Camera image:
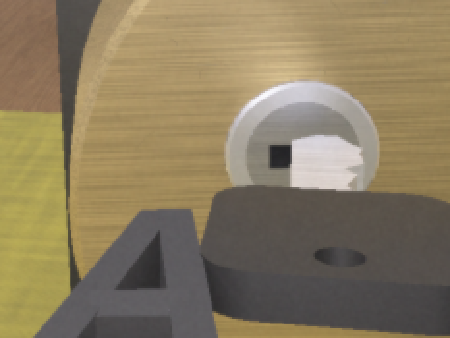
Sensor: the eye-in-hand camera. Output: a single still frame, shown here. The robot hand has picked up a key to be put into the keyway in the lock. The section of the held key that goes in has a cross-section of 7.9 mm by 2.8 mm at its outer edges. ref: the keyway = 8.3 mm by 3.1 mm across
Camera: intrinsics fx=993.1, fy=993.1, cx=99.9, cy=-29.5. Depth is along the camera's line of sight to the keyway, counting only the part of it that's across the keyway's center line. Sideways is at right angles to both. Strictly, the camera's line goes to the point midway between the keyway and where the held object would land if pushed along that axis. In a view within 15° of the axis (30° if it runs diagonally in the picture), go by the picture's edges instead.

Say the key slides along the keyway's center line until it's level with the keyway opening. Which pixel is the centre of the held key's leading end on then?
(318, 132)
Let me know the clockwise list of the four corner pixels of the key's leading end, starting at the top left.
(316, 135), (337, 136), (336, 159), (315, 158)
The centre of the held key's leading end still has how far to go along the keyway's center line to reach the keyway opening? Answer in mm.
5 mm
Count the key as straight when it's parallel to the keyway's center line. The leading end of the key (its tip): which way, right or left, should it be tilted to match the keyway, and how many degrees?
Left, 6°
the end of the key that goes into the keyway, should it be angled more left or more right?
left
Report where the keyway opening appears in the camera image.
(303, 155)
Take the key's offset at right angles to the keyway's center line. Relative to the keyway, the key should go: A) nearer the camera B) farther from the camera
B
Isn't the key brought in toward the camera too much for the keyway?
Yes
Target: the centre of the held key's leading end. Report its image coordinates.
(326, 147)
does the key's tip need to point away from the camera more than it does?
no
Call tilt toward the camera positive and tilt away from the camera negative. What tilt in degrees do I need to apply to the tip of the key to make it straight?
+12°
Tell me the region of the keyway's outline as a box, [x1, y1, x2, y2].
[269, 142, 337, 168]
